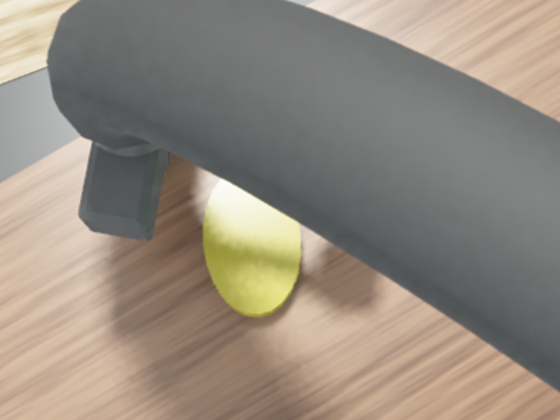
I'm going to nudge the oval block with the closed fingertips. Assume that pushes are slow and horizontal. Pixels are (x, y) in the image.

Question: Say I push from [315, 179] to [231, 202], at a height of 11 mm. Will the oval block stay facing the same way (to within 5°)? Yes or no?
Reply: No
